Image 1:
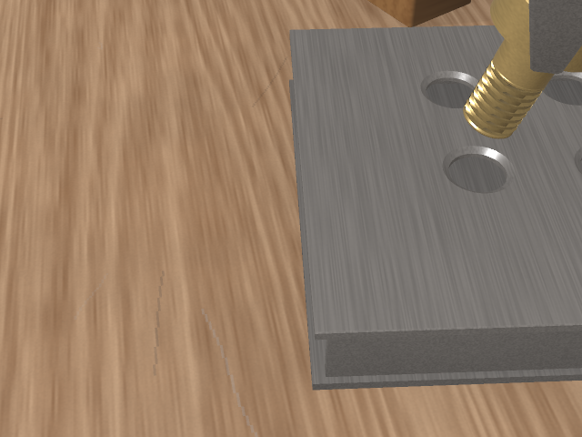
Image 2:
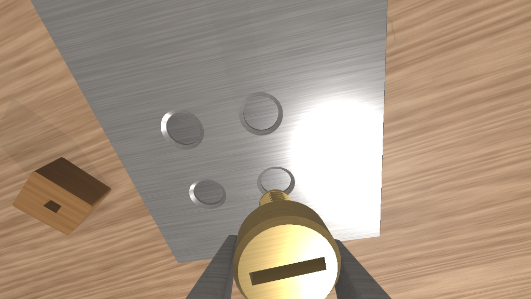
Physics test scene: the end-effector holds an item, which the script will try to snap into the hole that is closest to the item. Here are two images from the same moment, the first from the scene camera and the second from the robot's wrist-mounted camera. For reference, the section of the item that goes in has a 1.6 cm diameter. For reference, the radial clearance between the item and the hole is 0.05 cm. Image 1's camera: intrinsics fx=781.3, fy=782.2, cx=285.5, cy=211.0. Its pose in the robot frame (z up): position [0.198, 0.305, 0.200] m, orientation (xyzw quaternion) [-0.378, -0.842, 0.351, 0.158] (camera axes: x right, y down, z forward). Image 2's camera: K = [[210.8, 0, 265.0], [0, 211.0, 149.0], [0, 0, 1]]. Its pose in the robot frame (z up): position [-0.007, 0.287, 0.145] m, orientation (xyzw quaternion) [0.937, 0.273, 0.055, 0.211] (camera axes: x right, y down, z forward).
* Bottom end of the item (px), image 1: (487, 119)
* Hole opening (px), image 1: (478, 168)
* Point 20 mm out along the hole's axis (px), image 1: (491, 114)
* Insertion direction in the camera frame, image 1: [0.00, 0.71, 0.70]
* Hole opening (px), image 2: (275, 183)
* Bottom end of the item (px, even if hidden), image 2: (275, 204)
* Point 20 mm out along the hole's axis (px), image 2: (277, 207)
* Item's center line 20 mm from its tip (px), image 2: (279, 226)
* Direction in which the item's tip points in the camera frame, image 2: [-0.03, -0.15, 0.99]
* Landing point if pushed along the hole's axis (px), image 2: (274, 183)
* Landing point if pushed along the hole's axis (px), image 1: (477, 166)
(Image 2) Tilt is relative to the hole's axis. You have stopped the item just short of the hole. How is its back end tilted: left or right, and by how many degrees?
Right, 4°
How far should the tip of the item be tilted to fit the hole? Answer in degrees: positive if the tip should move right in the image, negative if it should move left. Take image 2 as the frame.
+4°
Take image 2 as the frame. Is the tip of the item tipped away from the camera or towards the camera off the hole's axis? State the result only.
Away
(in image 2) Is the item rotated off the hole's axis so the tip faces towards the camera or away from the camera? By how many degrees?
16 degrees away
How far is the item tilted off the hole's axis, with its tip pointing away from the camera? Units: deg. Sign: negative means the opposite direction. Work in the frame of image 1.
0
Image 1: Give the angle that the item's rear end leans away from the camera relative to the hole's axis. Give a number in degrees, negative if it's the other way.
0
